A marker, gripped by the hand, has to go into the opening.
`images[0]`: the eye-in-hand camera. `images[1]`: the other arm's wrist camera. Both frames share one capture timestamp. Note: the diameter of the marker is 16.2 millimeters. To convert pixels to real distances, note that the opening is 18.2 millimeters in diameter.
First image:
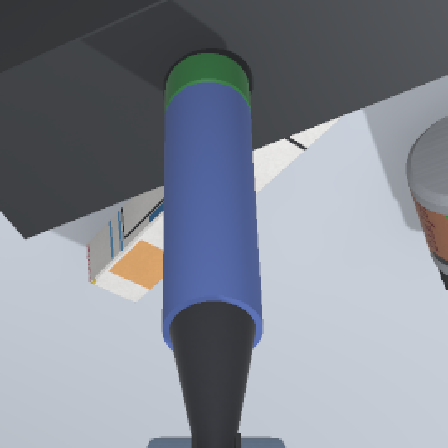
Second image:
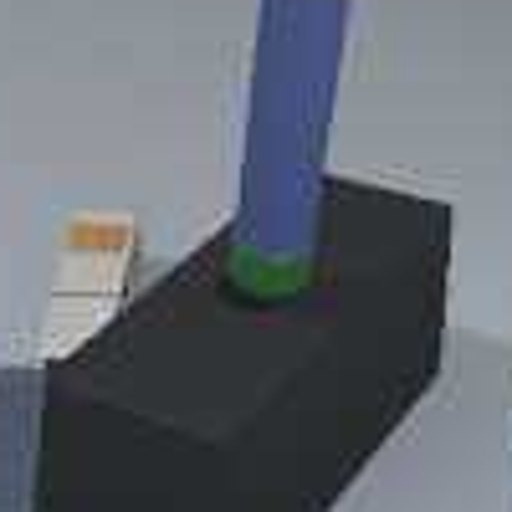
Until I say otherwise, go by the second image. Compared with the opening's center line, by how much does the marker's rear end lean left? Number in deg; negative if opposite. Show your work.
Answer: Leading end at x=268, y=278
50 mm back along its center line: x=299, y=47
If it were straight, that would be at x=266, y=45
The difference has a component of 32.8 px right
At about 5.41 px/mm, that's 32.8 / 5.41 = 6.1 mm
Its rear end leans asin(6.1 / 50) = 7° that way, so its leading end points left
Final answer: -7
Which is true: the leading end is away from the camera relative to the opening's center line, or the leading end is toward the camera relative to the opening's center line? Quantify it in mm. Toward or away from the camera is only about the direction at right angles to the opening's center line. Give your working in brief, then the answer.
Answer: The second image: leading end at x=268, y=278, opening at x=256, y=288
The first image: leading end at x=207, y=87, opening at x=207, y=87
Let g be the gap along the axis, d the offset away from the second image's camera, and s the offset to the right in the second image
s ≈ 2.4 mm
In the second image it looks 2.1 mm out along the axis: 0.85 g + 0.52 d = 2.1
In the first image it looks -0.1 mm across the axis (right is positive): -0.71 d - 0.7 s = -0.1
Solving: g = 3.8 mm, d = -2.2 mm
Final answer: Toward, 2.2 mm
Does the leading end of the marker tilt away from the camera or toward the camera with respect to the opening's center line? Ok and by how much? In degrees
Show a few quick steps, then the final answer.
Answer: If it were straight, the marker would be seen about 59° from end-on
It's seen about 59° from end-on
Its rear end leans 59 - 59 = 0°
Final answer: 0°
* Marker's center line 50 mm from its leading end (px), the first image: x=211, y=275
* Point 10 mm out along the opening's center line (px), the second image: x=256, y=246
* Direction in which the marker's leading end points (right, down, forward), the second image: [-0.11, 0.79, 0.60]
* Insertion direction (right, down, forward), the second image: [0.01, 0.80, 0.60]
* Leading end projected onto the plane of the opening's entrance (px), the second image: x=268, y=294
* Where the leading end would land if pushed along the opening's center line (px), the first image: x=205, y=74
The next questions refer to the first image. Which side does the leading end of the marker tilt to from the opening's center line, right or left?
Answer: Right
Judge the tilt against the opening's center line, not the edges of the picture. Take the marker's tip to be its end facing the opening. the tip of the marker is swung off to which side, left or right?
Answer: right
